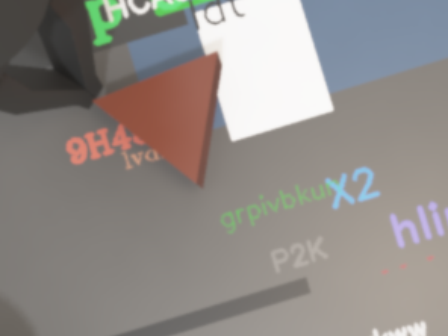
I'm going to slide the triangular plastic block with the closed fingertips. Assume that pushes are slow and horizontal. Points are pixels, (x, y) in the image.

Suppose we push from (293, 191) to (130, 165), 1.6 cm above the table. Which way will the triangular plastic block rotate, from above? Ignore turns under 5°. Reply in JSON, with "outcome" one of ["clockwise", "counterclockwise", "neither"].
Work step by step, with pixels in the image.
In the image, it goes mostly left.
The center of mass is at (173, 117).
The push's line passes below the center of mass.
Pushing left, below the center of mass, turns it clockwise.
Answer: {"outcome": "clockwise"}
